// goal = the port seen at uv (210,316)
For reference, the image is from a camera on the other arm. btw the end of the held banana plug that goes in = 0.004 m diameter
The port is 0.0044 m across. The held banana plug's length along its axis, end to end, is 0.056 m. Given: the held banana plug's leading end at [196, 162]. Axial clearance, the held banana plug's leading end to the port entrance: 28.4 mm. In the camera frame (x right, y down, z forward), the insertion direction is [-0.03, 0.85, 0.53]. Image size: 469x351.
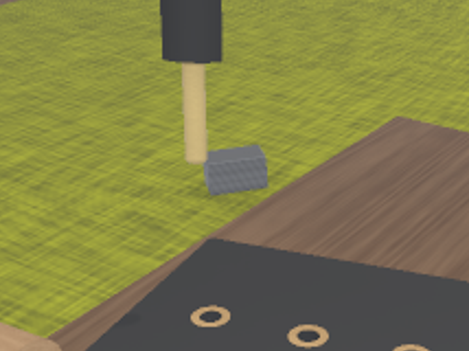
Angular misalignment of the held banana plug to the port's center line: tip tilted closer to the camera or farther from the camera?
Closer

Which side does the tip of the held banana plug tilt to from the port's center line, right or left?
Left

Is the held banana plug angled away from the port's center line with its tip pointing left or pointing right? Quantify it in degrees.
3° left

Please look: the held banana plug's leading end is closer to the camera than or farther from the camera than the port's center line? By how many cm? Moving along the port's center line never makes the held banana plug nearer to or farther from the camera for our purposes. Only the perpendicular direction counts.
0.8 cm farther

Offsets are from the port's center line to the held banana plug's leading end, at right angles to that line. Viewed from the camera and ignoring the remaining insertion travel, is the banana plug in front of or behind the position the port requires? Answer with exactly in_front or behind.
behind
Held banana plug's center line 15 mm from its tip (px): [193, 77]
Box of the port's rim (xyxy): [199, 310, 222, 322]
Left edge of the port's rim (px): [199, 317]
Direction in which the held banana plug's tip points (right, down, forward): [-0.05, 0.91, 0.41]
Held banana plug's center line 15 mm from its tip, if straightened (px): [189, 80]
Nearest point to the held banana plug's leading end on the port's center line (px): [199, 179]
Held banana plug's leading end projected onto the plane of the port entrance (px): [207, 295]
